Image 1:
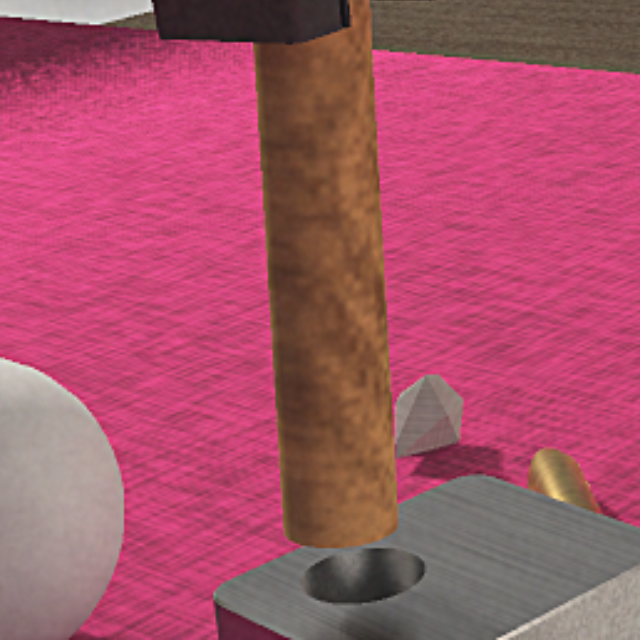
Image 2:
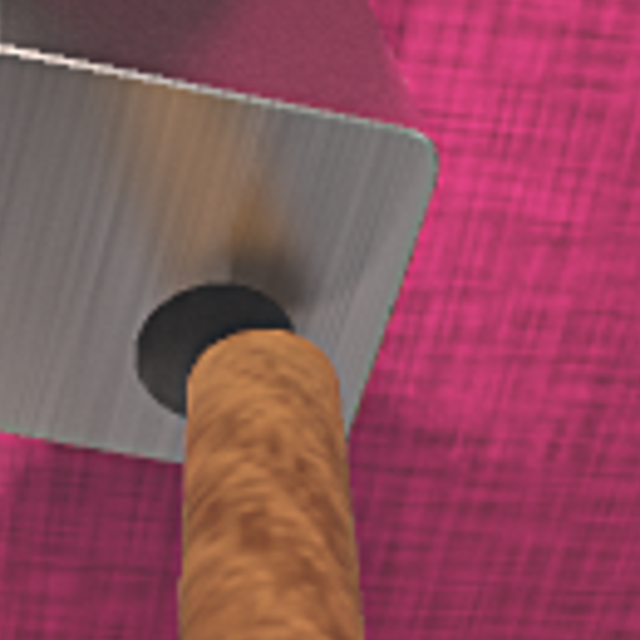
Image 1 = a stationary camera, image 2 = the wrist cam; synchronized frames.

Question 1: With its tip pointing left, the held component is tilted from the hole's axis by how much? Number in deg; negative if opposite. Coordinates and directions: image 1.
3.1

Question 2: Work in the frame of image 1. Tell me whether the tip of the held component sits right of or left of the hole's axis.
Left

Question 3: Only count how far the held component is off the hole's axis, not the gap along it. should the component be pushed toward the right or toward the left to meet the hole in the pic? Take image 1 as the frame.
toward the right

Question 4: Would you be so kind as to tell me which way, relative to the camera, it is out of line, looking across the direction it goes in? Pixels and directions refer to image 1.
Toward the camera

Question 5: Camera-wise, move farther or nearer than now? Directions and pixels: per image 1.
Farther

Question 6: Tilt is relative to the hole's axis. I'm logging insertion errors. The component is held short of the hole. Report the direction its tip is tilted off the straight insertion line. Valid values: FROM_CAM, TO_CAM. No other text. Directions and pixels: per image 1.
TO_CAM

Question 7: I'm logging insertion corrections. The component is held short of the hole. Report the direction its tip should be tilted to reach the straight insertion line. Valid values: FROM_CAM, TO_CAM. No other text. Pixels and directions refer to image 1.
FROM_CAM
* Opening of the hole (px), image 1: (363, 575)
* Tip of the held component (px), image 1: (341, 527)
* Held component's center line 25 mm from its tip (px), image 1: (329, 328)
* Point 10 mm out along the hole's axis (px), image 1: (354, 500)
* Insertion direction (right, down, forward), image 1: [0.09, 0.98, 0.20]
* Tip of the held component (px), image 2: (263, 394)
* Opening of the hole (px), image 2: (216, 353)
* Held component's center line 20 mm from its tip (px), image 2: (268, 528)
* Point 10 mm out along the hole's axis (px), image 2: (225, 412)
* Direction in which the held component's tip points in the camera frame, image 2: [0.08, -0.38, 0.92]
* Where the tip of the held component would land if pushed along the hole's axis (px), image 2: (254, 348)
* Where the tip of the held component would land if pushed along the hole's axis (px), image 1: (348, 588)

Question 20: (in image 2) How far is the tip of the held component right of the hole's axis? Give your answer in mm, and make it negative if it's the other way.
3.7
